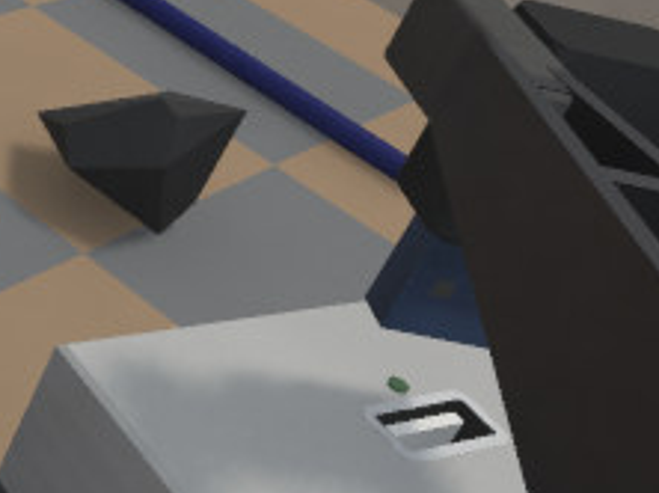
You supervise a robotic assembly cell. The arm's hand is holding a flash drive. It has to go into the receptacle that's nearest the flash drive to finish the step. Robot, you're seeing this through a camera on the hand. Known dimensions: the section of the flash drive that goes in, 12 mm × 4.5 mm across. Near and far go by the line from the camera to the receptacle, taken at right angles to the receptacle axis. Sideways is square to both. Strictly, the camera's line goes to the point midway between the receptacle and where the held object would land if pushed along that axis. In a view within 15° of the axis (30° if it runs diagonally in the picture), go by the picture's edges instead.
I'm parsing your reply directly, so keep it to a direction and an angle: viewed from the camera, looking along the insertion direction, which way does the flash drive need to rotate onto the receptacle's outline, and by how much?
counterclockwise 24°

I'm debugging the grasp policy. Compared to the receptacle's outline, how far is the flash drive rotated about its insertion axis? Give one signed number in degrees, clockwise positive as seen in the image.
24°

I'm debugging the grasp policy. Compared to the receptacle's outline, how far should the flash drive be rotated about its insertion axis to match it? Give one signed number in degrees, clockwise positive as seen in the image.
-24°

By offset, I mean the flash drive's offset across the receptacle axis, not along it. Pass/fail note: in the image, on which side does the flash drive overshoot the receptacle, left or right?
Left
